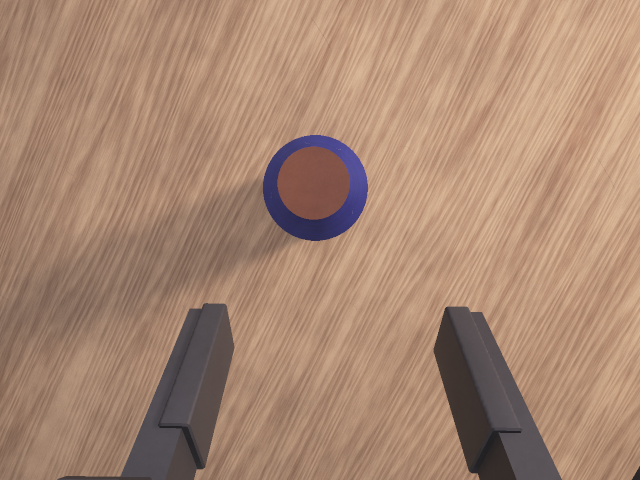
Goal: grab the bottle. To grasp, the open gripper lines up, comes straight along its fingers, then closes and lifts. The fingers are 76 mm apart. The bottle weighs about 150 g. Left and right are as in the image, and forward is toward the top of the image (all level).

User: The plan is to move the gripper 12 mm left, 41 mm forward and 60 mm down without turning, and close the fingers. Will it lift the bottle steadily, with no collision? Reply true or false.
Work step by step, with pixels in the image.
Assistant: Open fingertips: (234, 212) and (381, 213)
Their height above the table: 78 mm
Way in: clear.
The fingers overlap it by 24 mm from their tips.
Width at the pads: 50 mm
Once gripped, the pads press on it about 10° from head-on.
Weight: about 150 g
Center of mass: (316, 191)
The pads can hold that.
Answer: true
